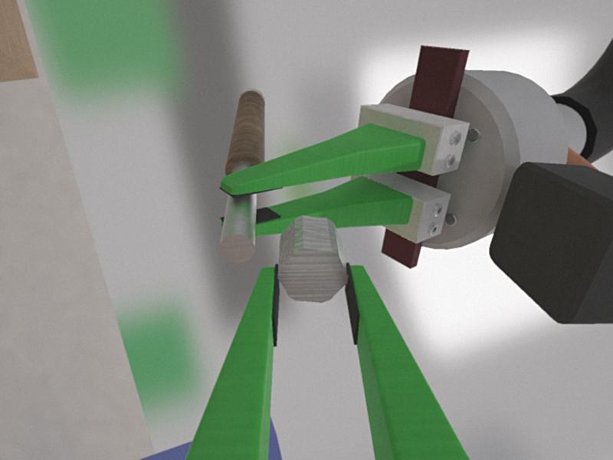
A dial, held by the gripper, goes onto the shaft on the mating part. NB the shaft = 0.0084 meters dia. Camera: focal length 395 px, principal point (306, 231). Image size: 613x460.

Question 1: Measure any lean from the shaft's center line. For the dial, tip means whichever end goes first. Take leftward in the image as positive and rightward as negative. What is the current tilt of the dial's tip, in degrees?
-4°
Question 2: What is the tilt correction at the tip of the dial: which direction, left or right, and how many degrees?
Left, 4°
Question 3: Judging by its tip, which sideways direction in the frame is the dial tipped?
Right
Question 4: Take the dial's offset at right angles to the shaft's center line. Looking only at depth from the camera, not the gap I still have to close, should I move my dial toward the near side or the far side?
Toward the far side.
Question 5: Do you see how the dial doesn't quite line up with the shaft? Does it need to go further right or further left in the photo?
It needs to go further left.
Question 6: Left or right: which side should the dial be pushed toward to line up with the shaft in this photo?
left
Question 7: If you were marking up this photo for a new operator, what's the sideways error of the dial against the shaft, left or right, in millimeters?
Right, 17.7 mm
